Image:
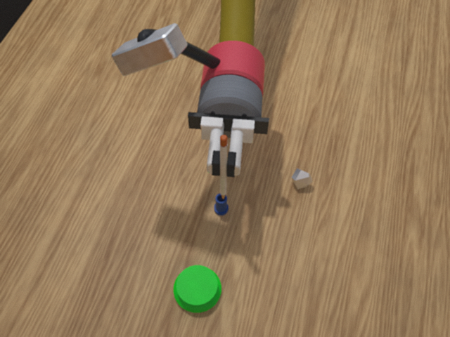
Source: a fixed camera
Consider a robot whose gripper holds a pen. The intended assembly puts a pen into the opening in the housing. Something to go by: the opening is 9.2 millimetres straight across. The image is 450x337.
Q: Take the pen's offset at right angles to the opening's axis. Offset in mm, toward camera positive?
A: 8.3 mm
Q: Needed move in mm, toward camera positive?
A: -8.3 mm
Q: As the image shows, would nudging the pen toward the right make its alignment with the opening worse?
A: Yes
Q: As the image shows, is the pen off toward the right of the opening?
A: Yes
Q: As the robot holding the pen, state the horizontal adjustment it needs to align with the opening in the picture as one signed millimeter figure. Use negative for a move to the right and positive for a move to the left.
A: +2.4 mm
